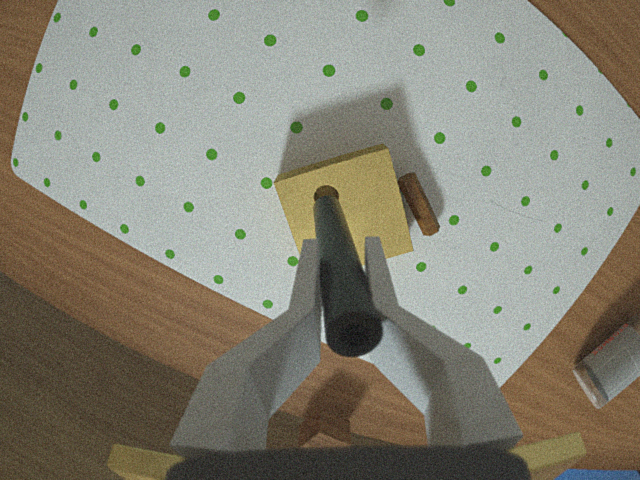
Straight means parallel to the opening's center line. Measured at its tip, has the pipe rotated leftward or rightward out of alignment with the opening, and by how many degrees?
Leftward, 3°

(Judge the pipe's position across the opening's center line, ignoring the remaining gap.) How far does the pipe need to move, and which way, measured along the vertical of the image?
6.1 mm toward the bottom

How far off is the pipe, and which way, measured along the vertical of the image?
6.1 mm toward the top
